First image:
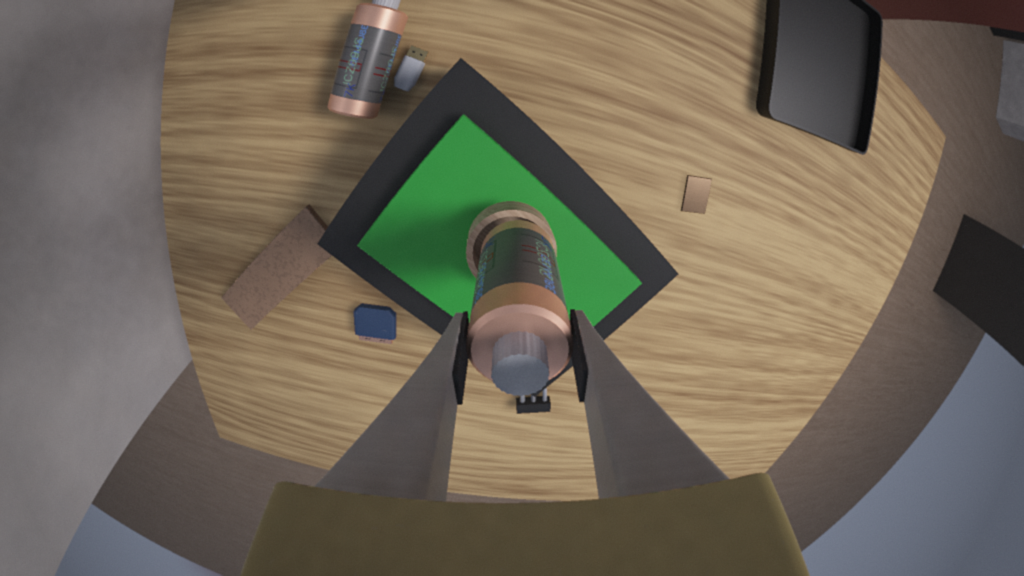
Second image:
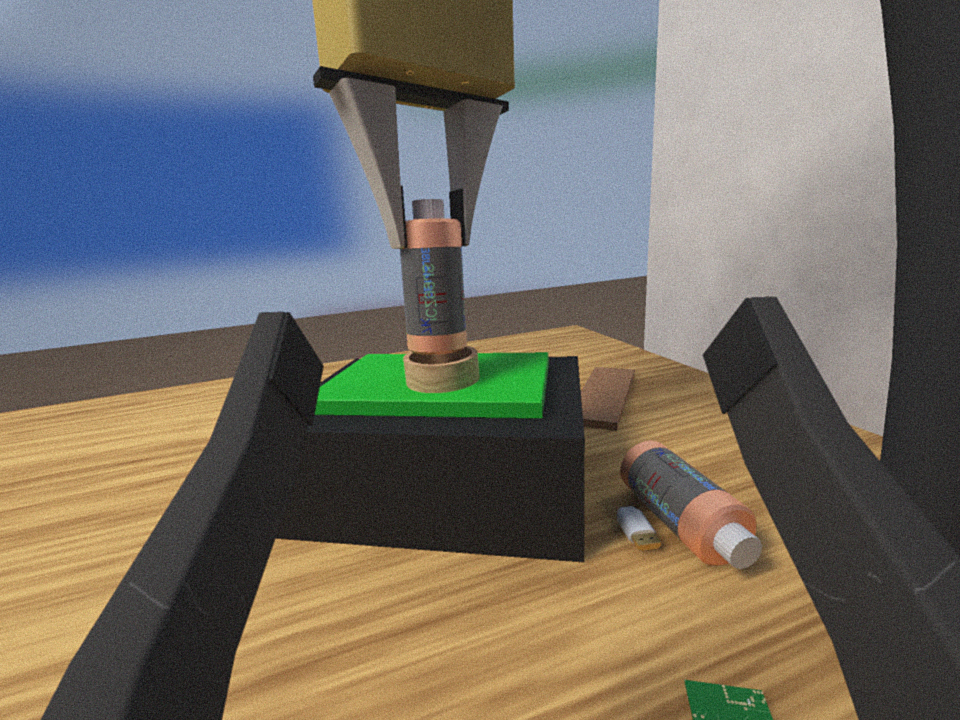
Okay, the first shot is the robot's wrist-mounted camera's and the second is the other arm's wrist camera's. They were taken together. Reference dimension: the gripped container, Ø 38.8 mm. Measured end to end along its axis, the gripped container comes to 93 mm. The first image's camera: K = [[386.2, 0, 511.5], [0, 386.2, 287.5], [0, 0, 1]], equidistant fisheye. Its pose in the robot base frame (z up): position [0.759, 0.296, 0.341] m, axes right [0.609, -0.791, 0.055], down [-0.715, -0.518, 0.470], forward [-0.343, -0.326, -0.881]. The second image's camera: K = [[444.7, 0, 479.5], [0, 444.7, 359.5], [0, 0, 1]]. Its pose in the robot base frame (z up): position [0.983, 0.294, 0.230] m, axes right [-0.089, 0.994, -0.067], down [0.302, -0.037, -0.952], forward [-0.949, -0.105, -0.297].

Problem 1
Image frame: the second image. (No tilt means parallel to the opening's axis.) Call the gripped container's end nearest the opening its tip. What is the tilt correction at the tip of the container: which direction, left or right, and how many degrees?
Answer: Right, 2°
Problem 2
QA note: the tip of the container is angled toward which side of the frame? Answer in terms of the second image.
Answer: Left
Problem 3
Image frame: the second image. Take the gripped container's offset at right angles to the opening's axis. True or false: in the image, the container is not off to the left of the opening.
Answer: False
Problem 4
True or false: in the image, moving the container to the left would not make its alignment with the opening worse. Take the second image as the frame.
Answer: False
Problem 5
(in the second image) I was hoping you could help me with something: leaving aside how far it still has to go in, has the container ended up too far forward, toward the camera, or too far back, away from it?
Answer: forward
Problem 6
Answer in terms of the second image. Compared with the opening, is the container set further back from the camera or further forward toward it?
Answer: Further forward
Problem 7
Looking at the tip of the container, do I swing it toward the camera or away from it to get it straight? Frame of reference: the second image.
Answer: Away
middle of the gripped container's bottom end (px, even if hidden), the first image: [517, 252]
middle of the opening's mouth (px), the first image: [511, 253]
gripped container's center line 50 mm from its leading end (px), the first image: [518, 304]
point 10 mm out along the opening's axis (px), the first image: [512, 261]
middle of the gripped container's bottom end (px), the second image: [437, 348]
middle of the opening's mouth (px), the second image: [440, 354]
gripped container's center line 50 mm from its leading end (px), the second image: [432, 272]
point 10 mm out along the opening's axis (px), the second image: [439, 340]
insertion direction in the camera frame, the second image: [0.07, 0.95, 0.30]
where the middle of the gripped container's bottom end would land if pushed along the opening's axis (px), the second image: [438, 356]
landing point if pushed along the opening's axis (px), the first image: [517, 249]
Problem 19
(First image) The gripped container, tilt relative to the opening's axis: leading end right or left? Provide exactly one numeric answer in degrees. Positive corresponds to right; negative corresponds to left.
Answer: +4
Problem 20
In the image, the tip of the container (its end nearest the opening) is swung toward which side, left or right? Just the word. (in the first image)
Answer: right
